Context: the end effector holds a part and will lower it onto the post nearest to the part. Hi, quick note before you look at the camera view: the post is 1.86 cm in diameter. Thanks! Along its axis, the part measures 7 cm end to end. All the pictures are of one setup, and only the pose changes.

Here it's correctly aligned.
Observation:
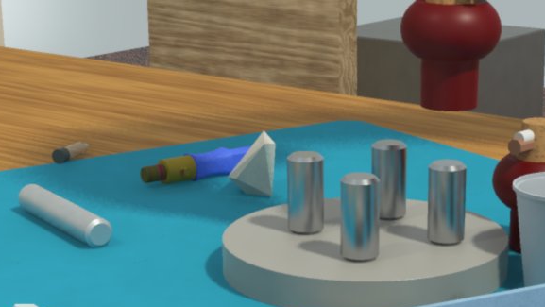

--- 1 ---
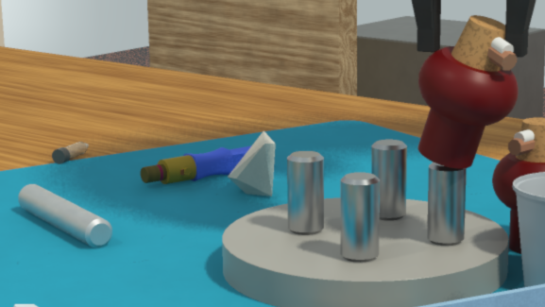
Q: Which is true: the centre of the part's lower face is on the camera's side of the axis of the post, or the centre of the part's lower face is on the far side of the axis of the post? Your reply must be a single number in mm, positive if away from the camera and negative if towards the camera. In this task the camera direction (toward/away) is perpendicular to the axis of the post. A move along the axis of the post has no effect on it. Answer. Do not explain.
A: -3.4
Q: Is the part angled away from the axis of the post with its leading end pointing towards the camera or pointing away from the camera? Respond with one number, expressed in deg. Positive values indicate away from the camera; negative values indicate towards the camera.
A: 8.0
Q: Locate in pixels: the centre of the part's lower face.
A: [445, 155]
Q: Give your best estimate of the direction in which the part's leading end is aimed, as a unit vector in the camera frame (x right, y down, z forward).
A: [-0.26, 0.87, 0.43]

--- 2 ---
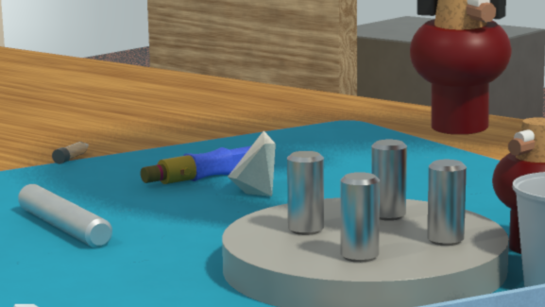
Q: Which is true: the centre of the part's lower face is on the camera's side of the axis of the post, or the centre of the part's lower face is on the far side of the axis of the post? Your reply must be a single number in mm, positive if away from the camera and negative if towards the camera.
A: -2.1
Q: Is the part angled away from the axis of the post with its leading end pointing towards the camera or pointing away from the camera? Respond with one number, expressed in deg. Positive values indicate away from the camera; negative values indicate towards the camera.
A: 4.3
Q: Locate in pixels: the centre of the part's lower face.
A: [459, 126]
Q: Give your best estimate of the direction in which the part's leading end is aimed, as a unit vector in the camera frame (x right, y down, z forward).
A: [0.03, 0.93, 0.36]
